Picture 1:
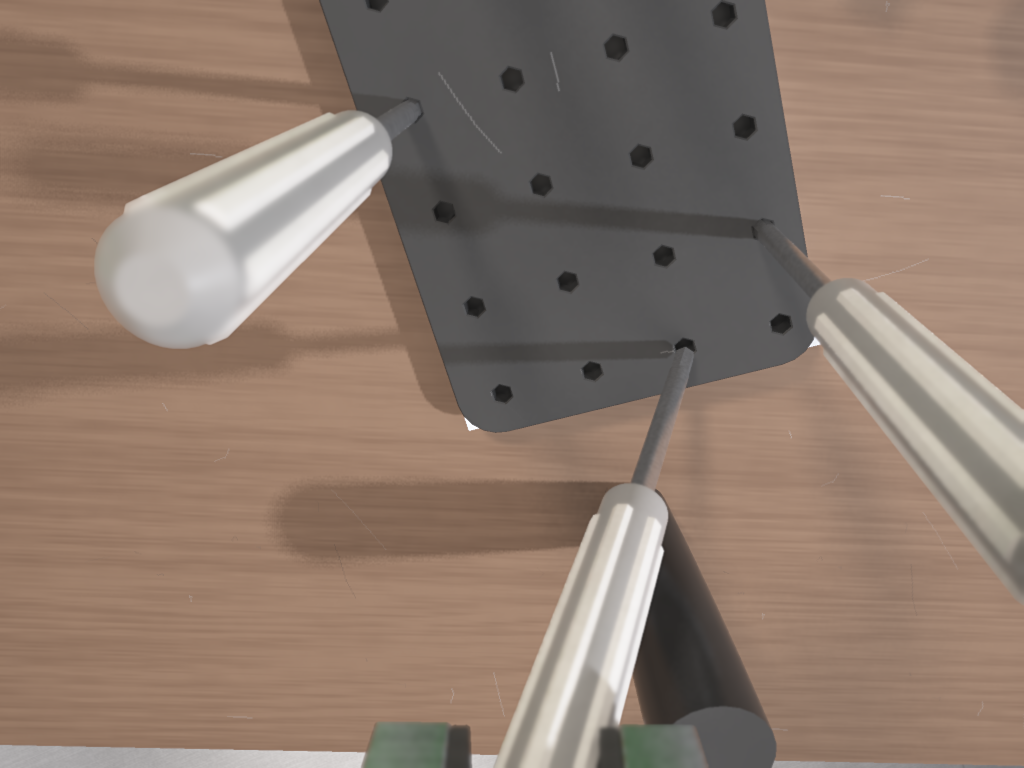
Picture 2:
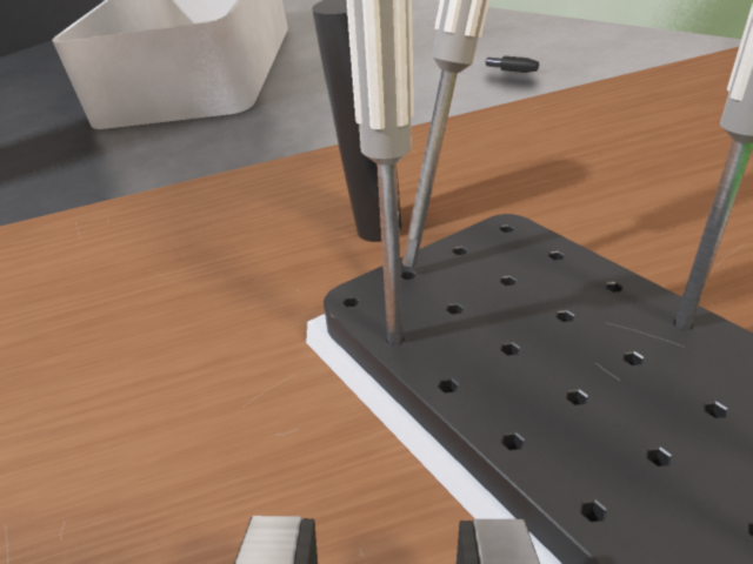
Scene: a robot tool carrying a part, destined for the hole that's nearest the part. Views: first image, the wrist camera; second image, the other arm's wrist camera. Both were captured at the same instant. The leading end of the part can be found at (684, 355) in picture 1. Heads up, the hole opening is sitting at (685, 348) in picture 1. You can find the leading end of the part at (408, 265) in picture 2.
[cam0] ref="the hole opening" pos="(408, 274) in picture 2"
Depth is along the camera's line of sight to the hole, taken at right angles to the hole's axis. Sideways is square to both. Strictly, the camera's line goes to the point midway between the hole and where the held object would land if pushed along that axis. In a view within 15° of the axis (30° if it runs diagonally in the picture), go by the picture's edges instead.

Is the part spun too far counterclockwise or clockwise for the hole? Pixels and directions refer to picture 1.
Clockwise
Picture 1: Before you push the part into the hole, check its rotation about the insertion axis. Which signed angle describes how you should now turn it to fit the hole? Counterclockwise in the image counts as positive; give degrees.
+15.8°
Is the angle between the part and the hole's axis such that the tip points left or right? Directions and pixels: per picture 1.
Right
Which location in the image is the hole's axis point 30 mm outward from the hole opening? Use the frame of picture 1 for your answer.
(705, 399)
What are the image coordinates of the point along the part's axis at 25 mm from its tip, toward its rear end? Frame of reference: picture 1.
(668, 405)
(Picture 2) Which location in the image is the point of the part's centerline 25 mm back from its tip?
(424, 192)
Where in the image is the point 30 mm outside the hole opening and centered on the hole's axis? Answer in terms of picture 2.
(405, 193)
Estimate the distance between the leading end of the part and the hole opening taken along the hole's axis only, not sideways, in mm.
3
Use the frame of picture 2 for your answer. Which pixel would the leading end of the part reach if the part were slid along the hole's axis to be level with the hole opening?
(408, 274)
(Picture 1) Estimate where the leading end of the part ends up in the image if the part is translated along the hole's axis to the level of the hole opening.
(682, 349)
